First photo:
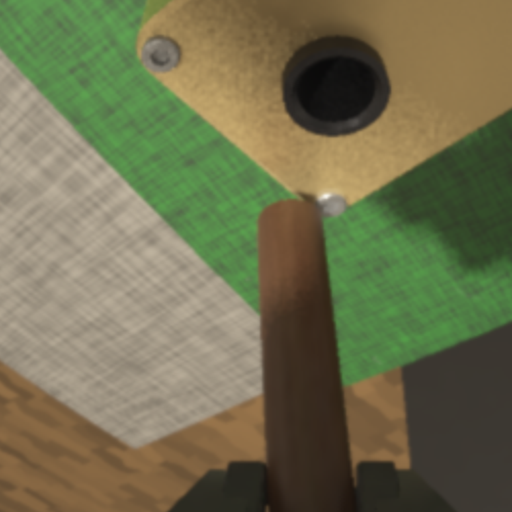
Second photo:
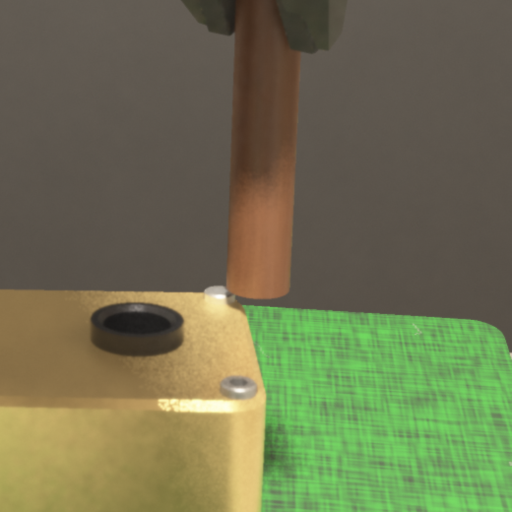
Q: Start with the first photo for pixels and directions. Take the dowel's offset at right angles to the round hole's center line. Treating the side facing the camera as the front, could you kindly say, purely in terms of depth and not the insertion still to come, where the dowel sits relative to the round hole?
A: Behind it
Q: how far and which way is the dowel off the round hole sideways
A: 11.9 mm left
